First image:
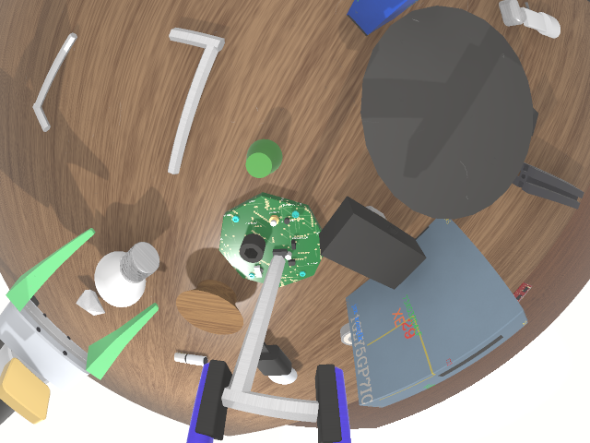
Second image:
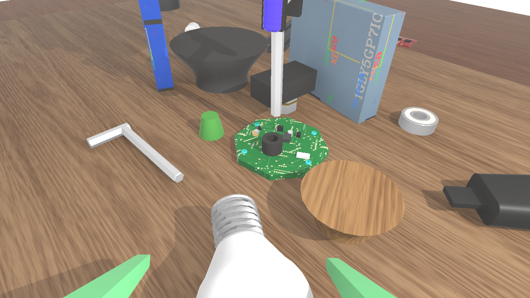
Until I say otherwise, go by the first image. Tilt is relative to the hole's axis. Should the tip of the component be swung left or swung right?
It should be swung left.
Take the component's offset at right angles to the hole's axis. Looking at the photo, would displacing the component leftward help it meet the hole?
Yes
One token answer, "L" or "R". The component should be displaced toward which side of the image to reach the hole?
L
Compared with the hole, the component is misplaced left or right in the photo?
Right
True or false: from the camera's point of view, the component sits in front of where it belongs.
True
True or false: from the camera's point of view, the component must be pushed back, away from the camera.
True
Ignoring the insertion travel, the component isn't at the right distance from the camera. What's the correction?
Move it farther from the camera.
